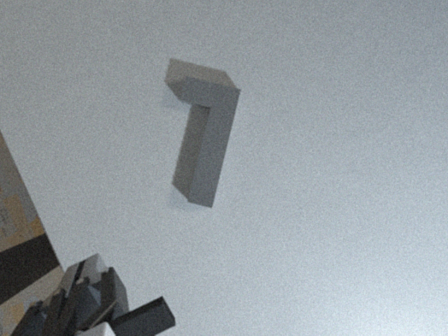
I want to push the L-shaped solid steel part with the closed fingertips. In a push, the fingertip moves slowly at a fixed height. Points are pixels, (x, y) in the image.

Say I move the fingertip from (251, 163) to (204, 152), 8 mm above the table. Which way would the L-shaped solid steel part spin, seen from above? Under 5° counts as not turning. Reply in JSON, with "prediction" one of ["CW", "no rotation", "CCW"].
{"prediction": "CW"}
